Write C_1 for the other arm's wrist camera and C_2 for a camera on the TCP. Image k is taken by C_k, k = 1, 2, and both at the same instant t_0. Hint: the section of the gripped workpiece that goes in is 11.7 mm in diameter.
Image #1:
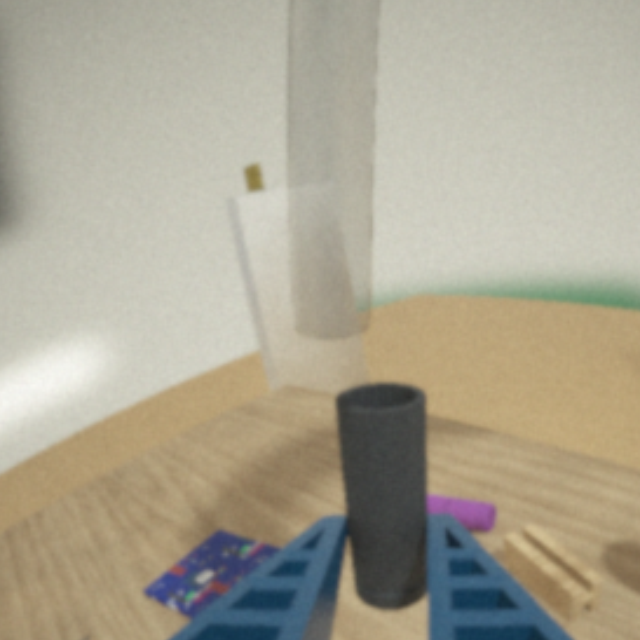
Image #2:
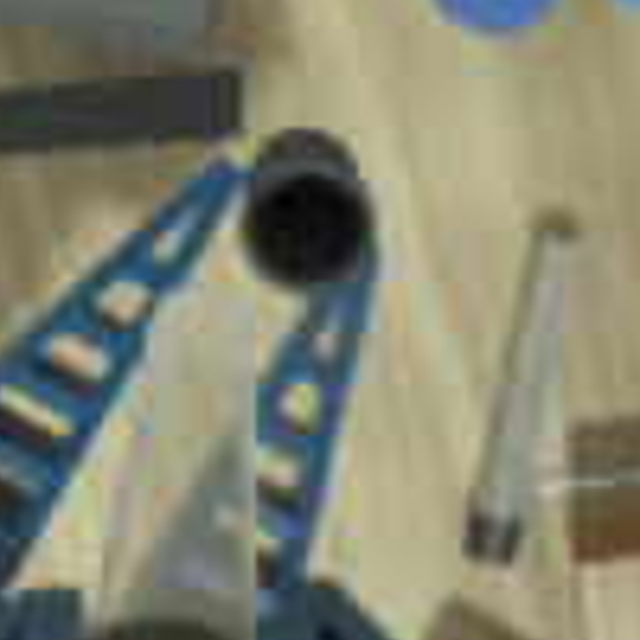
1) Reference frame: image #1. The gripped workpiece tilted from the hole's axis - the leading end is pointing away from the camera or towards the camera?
away
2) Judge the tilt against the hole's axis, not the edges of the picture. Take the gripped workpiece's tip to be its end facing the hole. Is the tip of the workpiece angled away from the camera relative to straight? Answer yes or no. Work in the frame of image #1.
yes
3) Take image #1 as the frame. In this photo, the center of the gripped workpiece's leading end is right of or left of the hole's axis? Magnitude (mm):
7.2 mm left
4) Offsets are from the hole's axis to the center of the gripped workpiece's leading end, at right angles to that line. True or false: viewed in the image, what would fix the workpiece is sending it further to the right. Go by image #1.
True
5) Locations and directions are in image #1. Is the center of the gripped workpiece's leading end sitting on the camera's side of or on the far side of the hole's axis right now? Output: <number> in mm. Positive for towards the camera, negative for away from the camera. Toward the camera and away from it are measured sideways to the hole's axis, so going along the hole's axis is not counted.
+12.7
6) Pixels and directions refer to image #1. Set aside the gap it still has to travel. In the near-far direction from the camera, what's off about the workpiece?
It's too near the camera.
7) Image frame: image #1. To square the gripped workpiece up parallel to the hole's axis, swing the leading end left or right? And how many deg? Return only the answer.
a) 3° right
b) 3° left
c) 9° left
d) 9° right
a
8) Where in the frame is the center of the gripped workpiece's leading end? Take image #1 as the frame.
(331, 328)
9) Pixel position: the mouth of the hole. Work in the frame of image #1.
(380, 396)
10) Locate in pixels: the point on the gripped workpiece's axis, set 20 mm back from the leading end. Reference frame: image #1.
(330, 195)
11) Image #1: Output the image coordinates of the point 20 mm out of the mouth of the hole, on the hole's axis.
(374, 287)
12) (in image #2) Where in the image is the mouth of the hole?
(308, 228)
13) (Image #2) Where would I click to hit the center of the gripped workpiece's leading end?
(203, 329)
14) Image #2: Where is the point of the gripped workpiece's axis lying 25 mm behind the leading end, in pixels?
(193, 418)
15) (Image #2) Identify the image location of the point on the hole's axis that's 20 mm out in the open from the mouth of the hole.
(312, 258)
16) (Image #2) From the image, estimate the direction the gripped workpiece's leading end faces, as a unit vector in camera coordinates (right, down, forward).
[0.00, -0.52, 0.85]
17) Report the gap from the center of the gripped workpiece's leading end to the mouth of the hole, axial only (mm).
15.9
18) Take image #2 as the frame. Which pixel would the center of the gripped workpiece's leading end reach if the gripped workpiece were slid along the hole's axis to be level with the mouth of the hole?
(209, 300)
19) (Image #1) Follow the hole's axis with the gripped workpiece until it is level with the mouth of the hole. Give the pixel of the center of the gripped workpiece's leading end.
(340, 425)
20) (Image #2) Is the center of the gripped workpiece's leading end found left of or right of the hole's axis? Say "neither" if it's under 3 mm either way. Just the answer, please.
left
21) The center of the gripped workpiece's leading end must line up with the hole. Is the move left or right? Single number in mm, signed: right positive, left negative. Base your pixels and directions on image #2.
+11.6
